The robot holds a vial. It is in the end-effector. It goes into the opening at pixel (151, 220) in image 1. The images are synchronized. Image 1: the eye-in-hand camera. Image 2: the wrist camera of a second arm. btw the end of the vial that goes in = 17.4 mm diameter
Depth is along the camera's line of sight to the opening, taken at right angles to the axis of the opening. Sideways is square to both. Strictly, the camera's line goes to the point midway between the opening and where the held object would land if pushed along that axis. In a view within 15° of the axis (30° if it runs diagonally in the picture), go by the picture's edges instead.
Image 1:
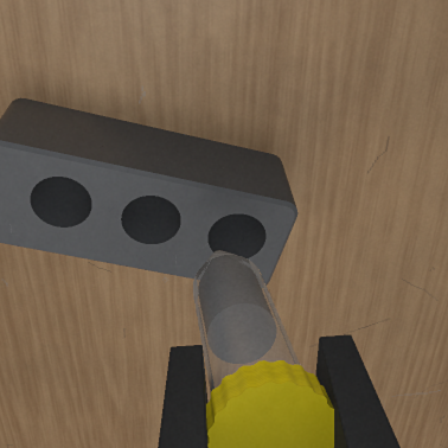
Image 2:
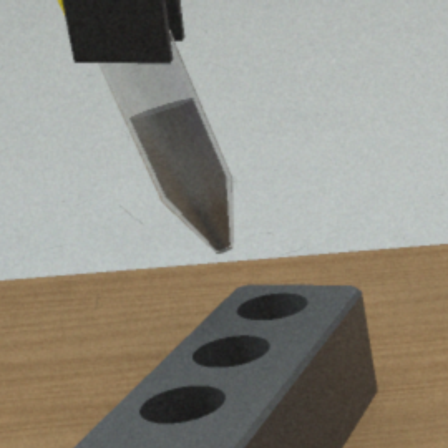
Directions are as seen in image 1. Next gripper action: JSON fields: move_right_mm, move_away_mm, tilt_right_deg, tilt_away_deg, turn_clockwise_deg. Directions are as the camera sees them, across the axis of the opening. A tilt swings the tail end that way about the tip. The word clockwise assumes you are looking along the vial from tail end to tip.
{"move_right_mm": -19.3, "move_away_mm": 0.7, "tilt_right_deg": -4, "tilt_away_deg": 12, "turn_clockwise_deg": 0}
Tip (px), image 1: (219, 257)
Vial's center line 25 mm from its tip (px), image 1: (234, 307)
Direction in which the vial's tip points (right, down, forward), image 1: [-0.10, -0.30, 0.95]
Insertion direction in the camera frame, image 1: [-0.02, -0.50, 0.87]
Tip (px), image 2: (224, 250)
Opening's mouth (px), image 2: (231, 351)
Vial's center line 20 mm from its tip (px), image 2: (189, 172)
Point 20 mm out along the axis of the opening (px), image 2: (213, 272)
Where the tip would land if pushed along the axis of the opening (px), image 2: (239, 319)
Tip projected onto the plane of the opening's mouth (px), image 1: (215, 218)
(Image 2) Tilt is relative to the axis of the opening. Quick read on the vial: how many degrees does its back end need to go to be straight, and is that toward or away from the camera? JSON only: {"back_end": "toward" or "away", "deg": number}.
{"back_end": "toward", "deg": 7}
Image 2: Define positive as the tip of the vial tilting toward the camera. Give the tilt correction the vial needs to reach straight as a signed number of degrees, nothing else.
-7
